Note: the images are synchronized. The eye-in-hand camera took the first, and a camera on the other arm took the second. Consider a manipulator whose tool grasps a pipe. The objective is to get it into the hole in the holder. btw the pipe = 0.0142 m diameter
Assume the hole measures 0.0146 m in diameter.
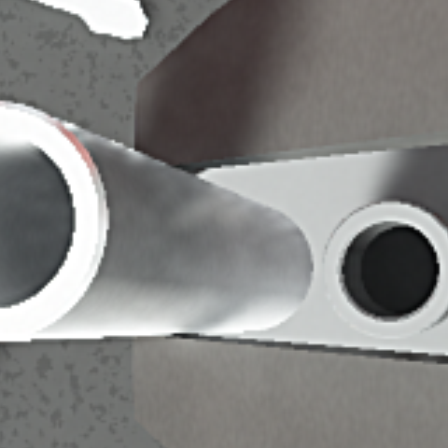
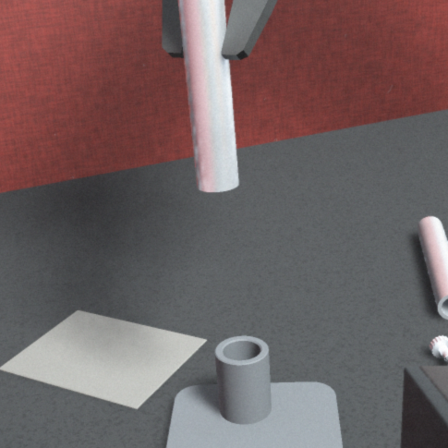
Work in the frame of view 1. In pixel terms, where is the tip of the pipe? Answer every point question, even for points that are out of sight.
[250, 267]

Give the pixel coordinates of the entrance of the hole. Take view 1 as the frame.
[389, 269]

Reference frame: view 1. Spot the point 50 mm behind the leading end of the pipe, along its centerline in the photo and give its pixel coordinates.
[152, 250]

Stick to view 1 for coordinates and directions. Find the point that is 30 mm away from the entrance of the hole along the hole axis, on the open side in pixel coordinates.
[367, 269]

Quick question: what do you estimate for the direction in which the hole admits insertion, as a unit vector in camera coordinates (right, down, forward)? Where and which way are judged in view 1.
[0.22, -0.03, 0.97]

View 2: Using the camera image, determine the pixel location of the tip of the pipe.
[218, 185]

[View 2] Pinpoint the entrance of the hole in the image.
[241, 349]

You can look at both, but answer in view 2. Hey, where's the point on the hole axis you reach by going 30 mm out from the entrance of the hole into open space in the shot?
[236, 280]

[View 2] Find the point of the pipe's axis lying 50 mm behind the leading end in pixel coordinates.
[204, 32]

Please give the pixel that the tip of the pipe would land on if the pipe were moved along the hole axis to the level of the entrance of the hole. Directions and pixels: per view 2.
[231, 360]

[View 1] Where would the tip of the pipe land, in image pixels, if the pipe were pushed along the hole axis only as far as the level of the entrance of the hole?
[333, 268]

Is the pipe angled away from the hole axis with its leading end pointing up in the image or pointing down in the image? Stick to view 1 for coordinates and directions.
down

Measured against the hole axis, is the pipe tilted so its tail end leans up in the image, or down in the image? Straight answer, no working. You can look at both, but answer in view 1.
up

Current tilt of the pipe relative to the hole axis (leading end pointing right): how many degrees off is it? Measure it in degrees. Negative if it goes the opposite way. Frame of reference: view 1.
-1

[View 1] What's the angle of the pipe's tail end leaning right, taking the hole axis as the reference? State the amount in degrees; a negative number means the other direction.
1

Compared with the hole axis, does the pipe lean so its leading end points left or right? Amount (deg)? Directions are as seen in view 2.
right, 1°
